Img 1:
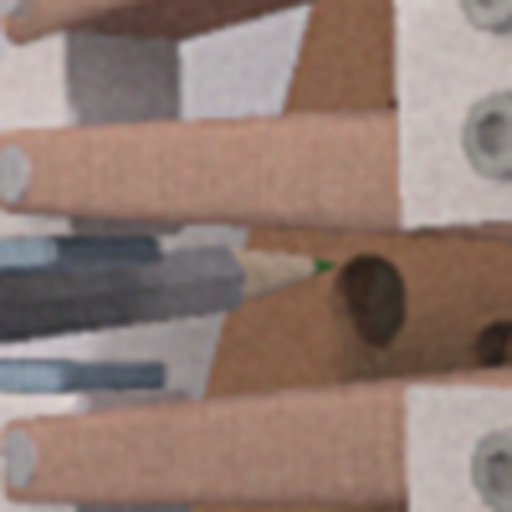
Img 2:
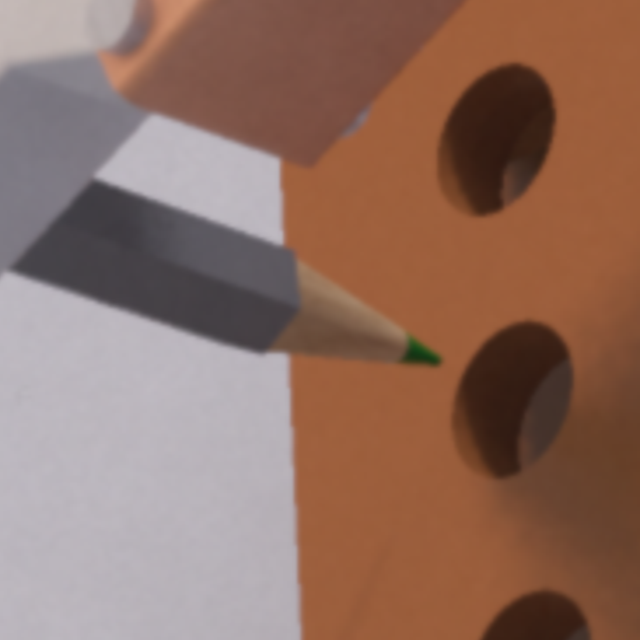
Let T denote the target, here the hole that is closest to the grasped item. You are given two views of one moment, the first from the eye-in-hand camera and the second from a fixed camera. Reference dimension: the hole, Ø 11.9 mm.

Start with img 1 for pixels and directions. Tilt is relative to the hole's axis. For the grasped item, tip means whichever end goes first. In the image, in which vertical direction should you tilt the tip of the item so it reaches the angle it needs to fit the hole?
Down
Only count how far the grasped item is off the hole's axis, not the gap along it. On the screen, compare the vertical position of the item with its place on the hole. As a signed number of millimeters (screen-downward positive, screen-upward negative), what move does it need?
+5 mm
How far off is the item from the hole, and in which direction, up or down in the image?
5 mm up
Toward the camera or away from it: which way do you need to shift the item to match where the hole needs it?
Toward
